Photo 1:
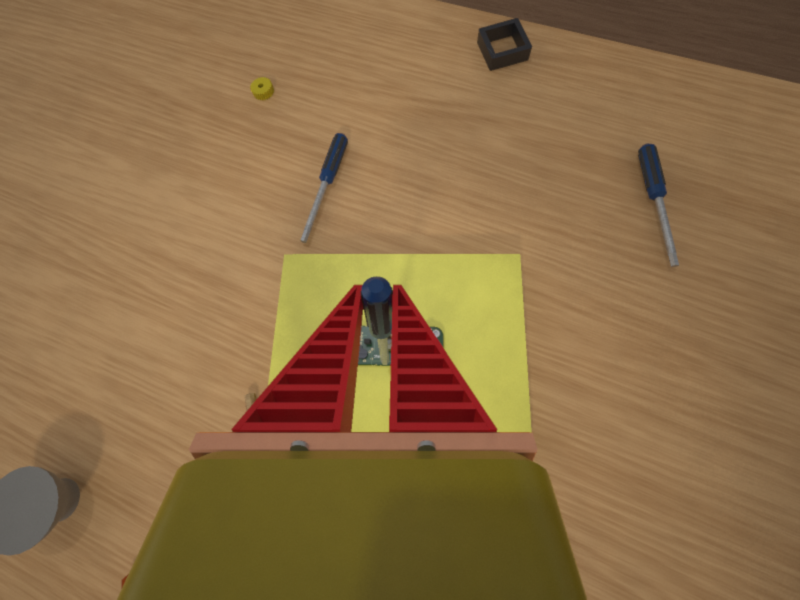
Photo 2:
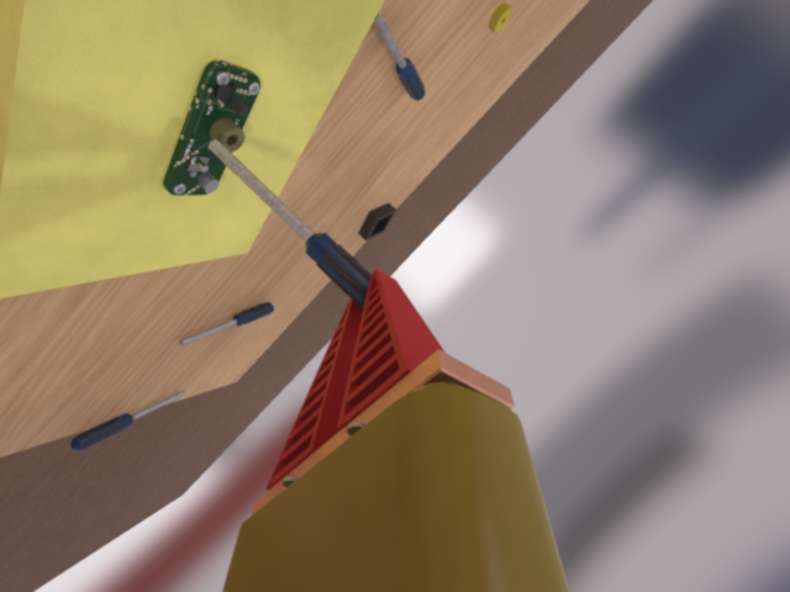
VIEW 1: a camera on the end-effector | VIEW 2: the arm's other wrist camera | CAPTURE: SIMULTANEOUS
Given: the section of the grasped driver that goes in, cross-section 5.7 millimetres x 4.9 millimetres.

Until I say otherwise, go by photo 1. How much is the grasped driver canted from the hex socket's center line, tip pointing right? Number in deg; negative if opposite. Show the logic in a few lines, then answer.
Tip at [385, 361]
50 mm back along its center line: [381, 335]
If it were straight, that would be at [375, 349]
The difference has a component of 6.5 px right
At about 1.82 px/mm, that's 6.5 / 1.82 = 3.6 mm
Its tail end leans asin(3.6 / 50) = 4° that way, so its tip points left
Final answer: -4
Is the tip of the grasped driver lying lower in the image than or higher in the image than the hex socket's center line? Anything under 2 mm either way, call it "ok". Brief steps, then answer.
Tip at [385, 361], hex socket at [387, 339]
Gap along the axis ≈ 5.7 mm
Pushed straight in, it lands at [386, 362]
Its miss has a component of 22.6 px toward the bottom of the picture
Scale that way ≈ 1.45 px/mm
Offset = 22.6 / 1.45 = 15.6 mm
Final answer: lower
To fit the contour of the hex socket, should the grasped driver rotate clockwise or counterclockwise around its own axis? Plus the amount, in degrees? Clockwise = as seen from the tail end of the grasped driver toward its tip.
Unclear from this view: somewhere between 24 degrees clockwise and 5 degrees counterclockwise. I'd look again from closer, or from another side.
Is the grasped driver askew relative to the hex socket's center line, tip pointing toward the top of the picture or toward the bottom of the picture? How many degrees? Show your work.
Tip at [385, 361]
50 mm back along its center line: [381, 335]
If it were straight, that would be at [375, 349]
The difference has a component of 14.6 px toward the top of the picture
At about 1.81 px/mm, that's 14.6 / 1.81 = 8.1 mm
Its tail end leans asin(8.1 / 50) = 9° that way, so its tip points toward the bottom of the picture
Final answer: 9 degrees down
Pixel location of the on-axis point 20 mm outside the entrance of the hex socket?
[384, 334]
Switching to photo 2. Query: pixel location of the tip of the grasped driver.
[212, 143]
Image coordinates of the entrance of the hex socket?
[233, 140]
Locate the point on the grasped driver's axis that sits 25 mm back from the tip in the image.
[255, 184]
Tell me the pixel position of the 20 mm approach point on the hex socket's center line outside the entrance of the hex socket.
[260, 168]
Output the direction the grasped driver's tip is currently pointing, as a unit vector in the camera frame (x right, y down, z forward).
[-0.72, -0.69, -0.01]
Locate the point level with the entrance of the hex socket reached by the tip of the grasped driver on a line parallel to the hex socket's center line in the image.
[204, 135]
